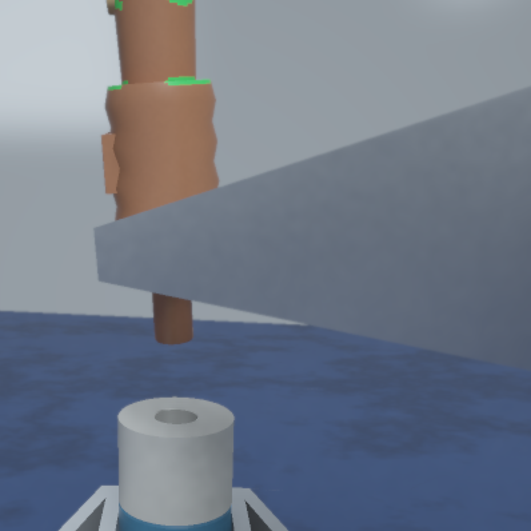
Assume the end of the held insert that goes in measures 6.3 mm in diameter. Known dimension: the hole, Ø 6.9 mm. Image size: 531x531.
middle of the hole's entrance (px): [176, 415]
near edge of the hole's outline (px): [175, 423]
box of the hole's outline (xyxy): [154, 408, 197, 423]
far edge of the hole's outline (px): [176, 408]
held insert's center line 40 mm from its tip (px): [158, 80]
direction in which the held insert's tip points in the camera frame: [0.06, 0.96, 0.26]
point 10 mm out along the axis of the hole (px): [176, 355]
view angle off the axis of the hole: 70°
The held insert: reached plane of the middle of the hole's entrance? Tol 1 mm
no
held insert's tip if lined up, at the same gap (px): [176, 343]
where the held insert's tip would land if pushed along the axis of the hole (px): [173, 409]
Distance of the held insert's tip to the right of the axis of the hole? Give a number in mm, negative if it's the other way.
0
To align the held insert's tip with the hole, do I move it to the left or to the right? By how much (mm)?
0 mm
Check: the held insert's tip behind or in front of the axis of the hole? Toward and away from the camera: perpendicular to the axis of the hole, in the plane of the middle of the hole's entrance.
behind
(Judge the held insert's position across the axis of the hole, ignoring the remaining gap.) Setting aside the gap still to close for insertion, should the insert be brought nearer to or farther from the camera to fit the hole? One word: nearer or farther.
nearer
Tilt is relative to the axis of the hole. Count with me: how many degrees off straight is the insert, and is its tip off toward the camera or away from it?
4 degrees, away from the camera.
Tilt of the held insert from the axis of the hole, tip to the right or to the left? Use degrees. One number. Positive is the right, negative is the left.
4
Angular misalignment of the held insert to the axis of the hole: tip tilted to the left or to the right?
right
